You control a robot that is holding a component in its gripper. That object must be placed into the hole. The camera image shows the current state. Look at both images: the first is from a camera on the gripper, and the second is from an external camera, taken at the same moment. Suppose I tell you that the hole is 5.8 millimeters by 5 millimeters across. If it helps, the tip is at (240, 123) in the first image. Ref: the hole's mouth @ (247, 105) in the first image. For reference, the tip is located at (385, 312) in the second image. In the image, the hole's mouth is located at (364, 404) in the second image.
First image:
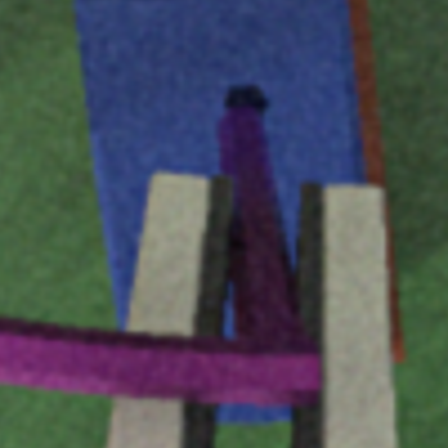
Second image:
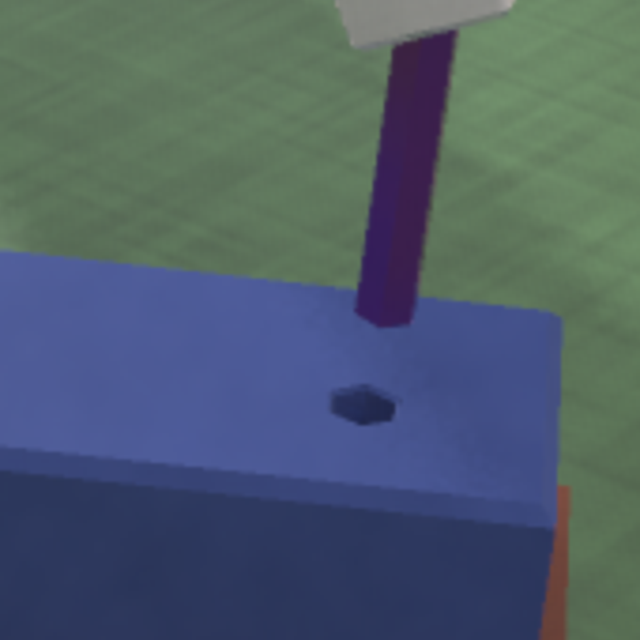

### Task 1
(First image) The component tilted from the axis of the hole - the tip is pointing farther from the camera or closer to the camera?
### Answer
Farther

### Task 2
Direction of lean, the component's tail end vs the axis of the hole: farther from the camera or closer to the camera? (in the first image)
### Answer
Closer

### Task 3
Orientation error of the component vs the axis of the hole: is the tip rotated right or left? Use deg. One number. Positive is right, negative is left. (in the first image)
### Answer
-5

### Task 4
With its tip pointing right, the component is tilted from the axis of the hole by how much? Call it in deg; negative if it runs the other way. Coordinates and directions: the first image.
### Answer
-5

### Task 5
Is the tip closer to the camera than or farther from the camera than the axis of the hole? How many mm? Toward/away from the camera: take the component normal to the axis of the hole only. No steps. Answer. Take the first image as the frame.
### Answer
0.7 mm closer

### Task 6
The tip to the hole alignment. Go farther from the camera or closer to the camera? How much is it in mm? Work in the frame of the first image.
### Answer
0.7 mm farther

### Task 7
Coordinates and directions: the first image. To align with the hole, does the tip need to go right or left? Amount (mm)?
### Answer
0.5 mm right
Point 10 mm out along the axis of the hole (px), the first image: (243, 133)
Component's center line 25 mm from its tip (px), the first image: (251, 206)
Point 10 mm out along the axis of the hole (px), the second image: (378, 298)
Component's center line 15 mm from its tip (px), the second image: (408, 157)
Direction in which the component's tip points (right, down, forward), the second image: [-0.17, 0.88, 0.45]
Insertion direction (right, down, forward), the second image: [-0.15, 0.91, 0.37]
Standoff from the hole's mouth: 8.5 mm
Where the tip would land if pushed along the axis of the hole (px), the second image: (373, 403)
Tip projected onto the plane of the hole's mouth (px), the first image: (243, 99)
